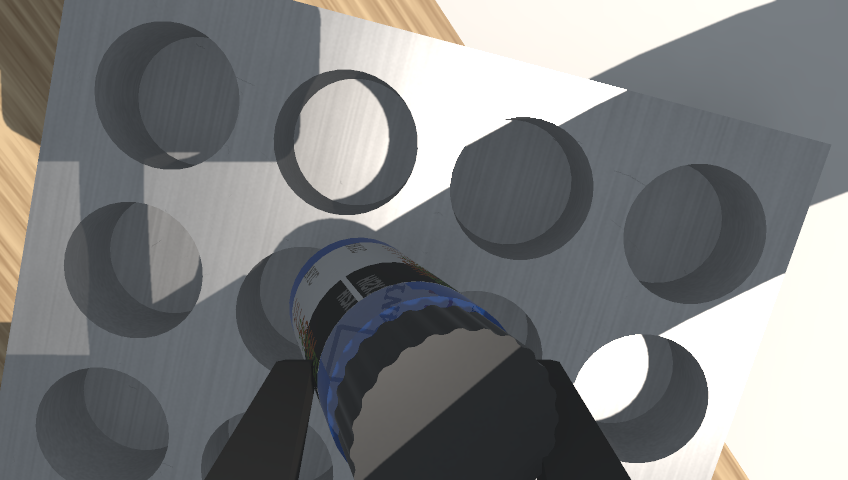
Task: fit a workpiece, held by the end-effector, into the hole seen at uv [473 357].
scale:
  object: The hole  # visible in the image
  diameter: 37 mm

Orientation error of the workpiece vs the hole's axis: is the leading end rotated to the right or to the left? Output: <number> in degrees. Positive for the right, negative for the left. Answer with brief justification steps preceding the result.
Leading end at (355, 301)
50 mm back along its center line: (414, 376)
If it were straight, that would be at (323, 377)
The difference has a component of 89.6 px to the right
At about 5.79 px/mm, that's 89.6 / 5.79 = 15.5 mm
Its back end leans asin(15.5 / 50) = 18° that way, so its leading end points to the left
Final answer: -18
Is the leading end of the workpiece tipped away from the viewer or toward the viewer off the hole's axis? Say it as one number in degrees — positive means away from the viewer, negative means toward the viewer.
0
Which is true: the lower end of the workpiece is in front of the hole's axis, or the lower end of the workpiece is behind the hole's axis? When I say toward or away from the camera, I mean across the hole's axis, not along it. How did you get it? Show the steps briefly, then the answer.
Leading end at (355, 301), hole at (473, 357)
Gap along the axis ≈ 9.7 mm
Pushed straight in, it lands at (359, 292)
Its miss has a component of 60.4 px toward the viewer
Scale that way ≈ 3.61 px/mm
Offset = 60.4 / 3.61 = 16.7 mm
Final answer: in front
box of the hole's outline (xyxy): [405, 291, 541, 421]
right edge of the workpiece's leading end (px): (411, 299)
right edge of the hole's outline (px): (542, 360)
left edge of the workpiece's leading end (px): (296, 303)
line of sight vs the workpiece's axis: 19 degrees
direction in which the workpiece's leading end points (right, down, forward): [-0.30, -0.16, 0.94]
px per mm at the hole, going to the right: 3.7
